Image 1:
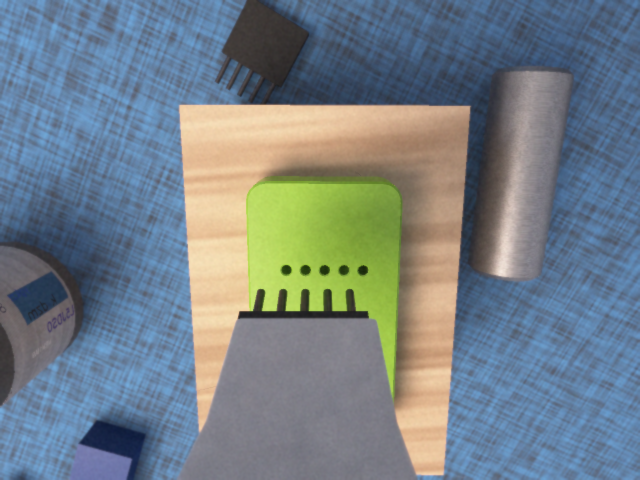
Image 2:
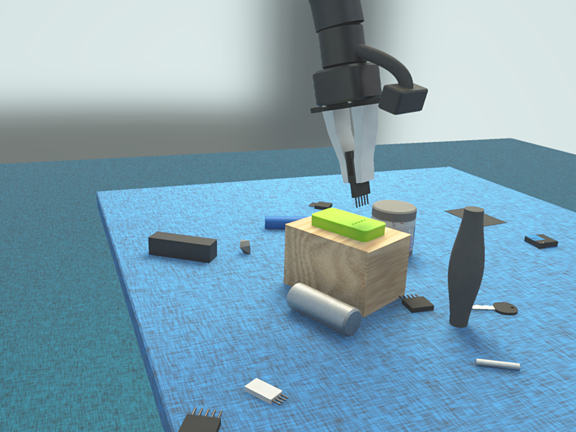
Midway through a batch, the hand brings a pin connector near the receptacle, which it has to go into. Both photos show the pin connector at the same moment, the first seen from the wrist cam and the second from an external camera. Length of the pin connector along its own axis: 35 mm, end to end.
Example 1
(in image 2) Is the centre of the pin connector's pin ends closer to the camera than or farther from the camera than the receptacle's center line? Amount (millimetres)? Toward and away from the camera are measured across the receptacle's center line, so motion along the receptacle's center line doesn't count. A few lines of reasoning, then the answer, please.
Image 2: tip at (362, 205), receptacle at (358, 222)
Image 1: tip at (305, 292), receptacle at (324, 270)
Let g be the gap along the axis, d the offset away from image 2's camera, and s the offset to the right in image 2
s ≈ 2.6 mm
In image 2 it looks 17.7 mm out along the axis: 0.95 g + 0.32 d = 17.7
In image 1 it looks -4.6 mm across the axis (right is positive): -0.83 d - 0.56 s = -4.6
Solving: g = 17.4 mm, d = 3.8 mm
Answer: 3.8 mm farther
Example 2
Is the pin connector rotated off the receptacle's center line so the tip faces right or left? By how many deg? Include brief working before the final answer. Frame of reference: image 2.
Tip at (362, 205)
20 mm back along its center line: (360, 187)
If it were straight, that would be at (363, 188)
The difference has a component of 3.6 px left
At about 0.94 px/mm, that's 3.6 / 0.94 = 3.8 mm
Its rear end leans asin(3.8 / 20) = 11° that way, so its tip points right
Answer: 11° right
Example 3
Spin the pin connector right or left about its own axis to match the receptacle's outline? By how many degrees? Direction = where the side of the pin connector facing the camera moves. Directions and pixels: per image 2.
0°
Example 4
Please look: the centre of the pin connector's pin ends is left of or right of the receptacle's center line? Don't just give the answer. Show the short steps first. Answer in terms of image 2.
Tip at (362, 205), receptacle at (358, 222)
Gap along the axis ≈ 17.4 mm
Pushed straight in, it lands at (361, 221)
Its miss has a component of 2.4 px right
Scale that way ≈ 0.92 px/mm
Offset = 2.4 / 0.92 = 2.6 mm
Answer: Right
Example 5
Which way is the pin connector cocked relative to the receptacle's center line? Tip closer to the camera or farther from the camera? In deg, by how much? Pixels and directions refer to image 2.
7° closer
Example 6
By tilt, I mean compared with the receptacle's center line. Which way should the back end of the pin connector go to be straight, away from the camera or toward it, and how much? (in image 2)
Toward the camera, 7 degrees.
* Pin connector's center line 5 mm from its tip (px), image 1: (304, 304)
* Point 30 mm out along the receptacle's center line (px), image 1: (325, 313)
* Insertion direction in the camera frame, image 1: [0.01, -0.23, 0.97]
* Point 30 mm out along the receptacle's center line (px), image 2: (360, 195)
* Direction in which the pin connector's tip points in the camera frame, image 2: [0.14, 0.98, 0.16]
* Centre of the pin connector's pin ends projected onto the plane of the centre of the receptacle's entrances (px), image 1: (307, 270)
